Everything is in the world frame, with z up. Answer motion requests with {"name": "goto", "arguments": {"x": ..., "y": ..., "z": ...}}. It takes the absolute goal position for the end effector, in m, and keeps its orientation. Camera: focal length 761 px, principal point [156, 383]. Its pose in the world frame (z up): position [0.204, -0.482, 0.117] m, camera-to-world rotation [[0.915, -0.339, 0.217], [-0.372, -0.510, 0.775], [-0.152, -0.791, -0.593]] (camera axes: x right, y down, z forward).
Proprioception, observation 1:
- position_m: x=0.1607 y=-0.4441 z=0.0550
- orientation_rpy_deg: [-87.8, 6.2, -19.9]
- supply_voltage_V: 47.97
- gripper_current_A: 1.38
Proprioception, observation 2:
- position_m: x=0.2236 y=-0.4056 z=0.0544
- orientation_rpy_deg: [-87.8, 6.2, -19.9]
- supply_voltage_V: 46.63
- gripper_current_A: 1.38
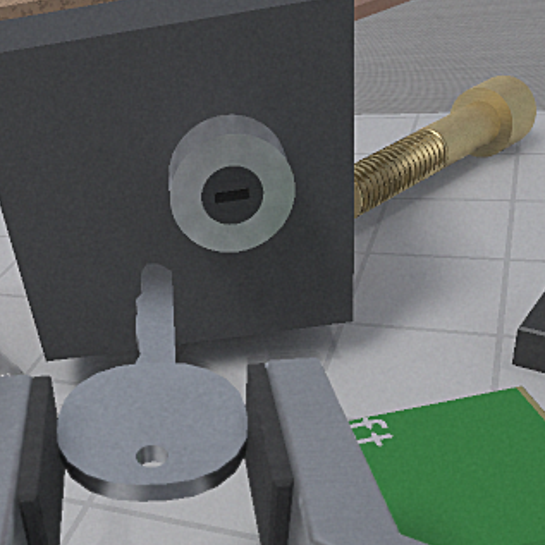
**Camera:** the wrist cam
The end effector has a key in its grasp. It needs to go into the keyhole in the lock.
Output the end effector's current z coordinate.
0.0544

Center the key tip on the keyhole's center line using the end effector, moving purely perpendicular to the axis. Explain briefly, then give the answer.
Now at x=0.2236 y=-0.4056 z=0.0544
Move by x=0.0152 y=-0.0061 z=-0.0008
x: 0.2236 + 0.0152 = 0.2388
y: -0.4056 - 0.0061 = -0.4117
z: 0.0544 - 0.0008 = 0.0536
So: {"name": "goto", "arguments": {"x": 0.2388, "y": -0.4117, "z": 0.0536}}
